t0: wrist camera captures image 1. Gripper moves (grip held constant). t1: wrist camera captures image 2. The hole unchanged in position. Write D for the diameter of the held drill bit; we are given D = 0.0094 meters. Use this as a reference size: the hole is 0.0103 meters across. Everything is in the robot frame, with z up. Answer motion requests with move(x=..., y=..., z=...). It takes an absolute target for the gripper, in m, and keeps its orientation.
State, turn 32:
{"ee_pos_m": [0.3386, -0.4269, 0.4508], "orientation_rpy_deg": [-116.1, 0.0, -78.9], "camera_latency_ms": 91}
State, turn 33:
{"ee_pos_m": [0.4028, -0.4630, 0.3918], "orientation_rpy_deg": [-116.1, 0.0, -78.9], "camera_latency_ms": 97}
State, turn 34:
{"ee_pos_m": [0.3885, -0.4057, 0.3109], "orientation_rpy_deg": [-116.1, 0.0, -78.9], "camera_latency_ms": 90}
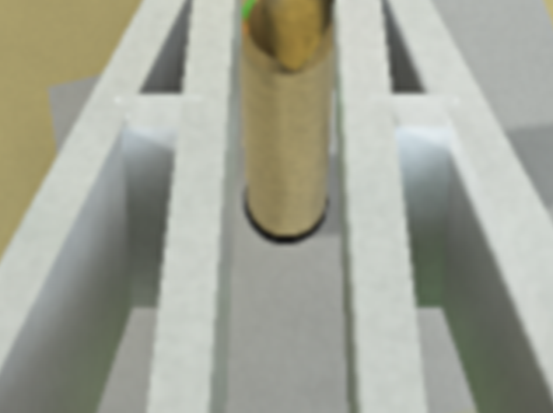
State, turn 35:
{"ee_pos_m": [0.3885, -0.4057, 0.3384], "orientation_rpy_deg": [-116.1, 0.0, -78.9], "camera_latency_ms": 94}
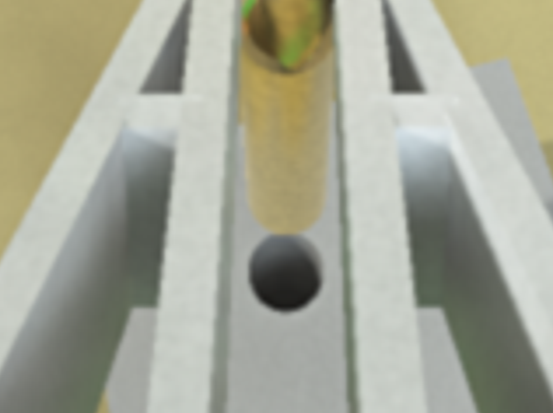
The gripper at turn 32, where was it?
[0.3386, -0.4269, 0.4508]

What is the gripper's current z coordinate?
0.3384 m

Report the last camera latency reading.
94 ms

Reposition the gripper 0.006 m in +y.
move(x=0.3885, y=-0.3997, z=0.3384)
